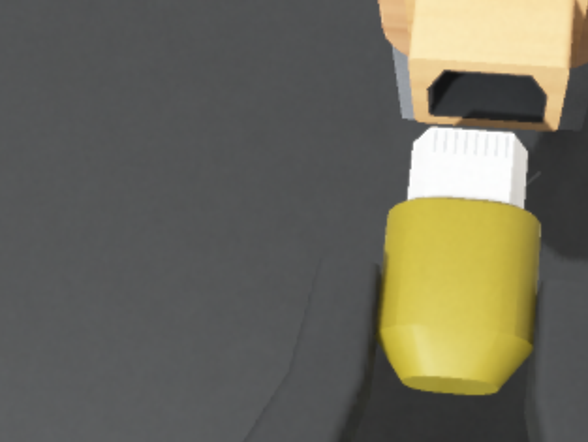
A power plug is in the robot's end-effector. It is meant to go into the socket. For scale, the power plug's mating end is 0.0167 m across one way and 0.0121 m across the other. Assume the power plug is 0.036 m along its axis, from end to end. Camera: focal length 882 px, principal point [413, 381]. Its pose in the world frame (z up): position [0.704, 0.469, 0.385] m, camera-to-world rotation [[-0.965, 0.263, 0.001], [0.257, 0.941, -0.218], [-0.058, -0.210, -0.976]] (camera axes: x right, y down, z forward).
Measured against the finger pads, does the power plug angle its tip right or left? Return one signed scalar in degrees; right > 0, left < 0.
-0.8
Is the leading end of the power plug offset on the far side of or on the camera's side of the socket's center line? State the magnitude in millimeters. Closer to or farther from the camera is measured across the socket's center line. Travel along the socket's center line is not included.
Camera's side, 0.4 mm
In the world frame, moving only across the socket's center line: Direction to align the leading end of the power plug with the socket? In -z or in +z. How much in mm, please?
-z, 0.5 mm
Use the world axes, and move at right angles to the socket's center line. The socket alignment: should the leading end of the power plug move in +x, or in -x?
-x
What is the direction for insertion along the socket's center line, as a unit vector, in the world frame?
[-0.36, -0.93, 0.00]
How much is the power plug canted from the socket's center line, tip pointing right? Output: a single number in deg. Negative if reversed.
-0.7
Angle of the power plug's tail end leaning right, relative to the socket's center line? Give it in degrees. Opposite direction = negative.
+0.7
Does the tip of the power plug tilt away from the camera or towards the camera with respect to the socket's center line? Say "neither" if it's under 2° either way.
neither
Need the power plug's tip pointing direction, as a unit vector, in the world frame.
[-0.35, -0.94, -0.02]
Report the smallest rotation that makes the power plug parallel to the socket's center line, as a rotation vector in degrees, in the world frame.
[-1, 0, -1]
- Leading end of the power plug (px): [470, 150]
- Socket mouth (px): [486, 96]
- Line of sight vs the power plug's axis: 61.9°
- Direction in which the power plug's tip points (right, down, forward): [0.09, -0.97, 0.23]
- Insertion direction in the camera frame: [0.11, -0.97, 0.20]
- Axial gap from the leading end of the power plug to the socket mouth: 9.0 mm
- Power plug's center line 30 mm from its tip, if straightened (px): [450, 347]
